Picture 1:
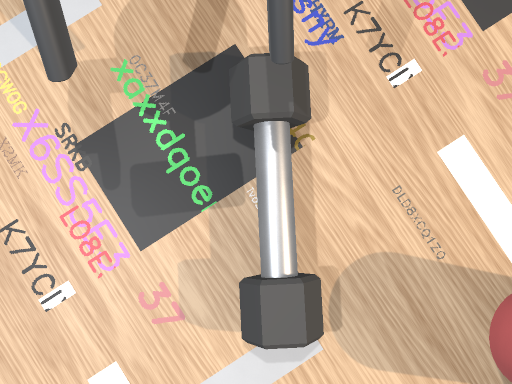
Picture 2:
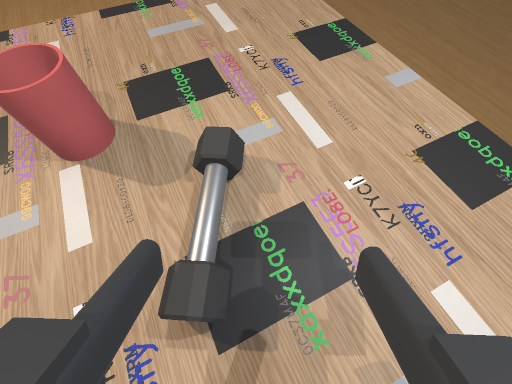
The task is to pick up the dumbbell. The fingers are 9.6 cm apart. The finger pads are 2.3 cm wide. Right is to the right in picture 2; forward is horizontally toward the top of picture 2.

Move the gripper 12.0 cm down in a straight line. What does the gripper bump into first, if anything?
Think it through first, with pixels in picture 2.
Path of the gripper's tip: (258, 261) to (258, 291)
Height above the table: 11.4 cm to -0.6 cm
After 6.0 cm, a finger hits the dumbbell at (184, 292).
Answer: The dumbbell
